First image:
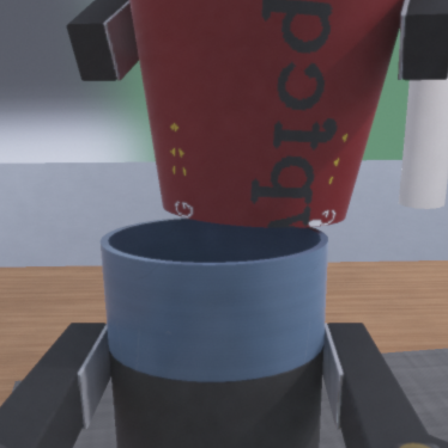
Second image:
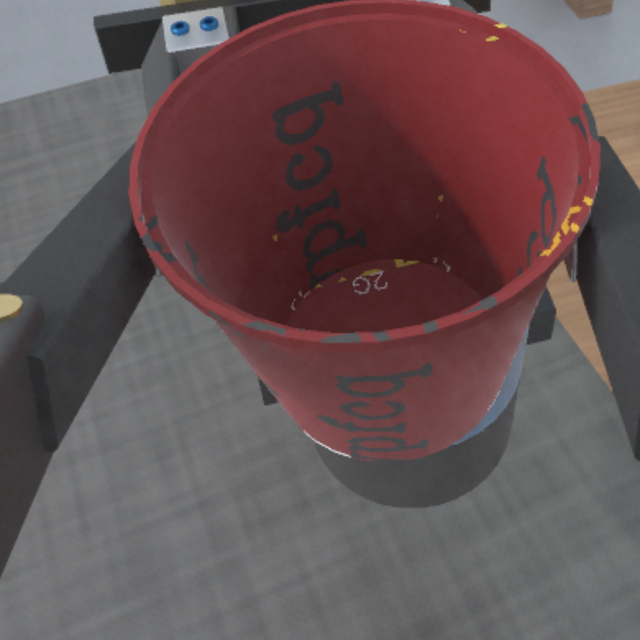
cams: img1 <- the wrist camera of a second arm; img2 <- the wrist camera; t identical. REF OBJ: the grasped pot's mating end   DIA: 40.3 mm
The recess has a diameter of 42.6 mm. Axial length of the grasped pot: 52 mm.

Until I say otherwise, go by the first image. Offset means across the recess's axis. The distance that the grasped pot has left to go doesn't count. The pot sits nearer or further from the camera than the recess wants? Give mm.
Further, 15 mm.
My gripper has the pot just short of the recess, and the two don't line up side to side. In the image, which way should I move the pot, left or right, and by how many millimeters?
Left, 8 mm
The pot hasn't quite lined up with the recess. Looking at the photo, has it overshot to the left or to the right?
It has overshot to the right.
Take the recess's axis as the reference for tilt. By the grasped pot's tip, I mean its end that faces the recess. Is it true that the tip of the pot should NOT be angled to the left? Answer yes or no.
yes
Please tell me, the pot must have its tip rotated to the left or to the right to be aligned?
To the right.
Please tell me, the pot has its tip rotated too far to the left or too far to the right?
Too far to the left.
